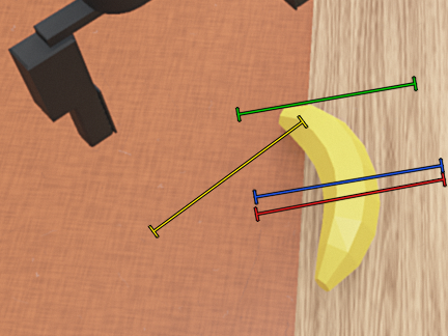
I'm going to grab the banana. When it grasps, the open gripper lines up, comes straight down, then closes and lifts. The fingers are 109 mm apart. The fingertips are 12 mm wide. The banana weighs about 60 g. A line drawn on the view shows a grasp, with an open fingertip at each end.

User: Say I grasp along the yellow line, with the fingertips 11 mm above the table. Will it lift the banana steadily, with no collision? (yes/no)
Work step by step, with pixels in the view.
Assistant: Open fingertips: (153, 231) and (302, 121)
Way in: a finger hits the banana at (311, 112).
Answer: no
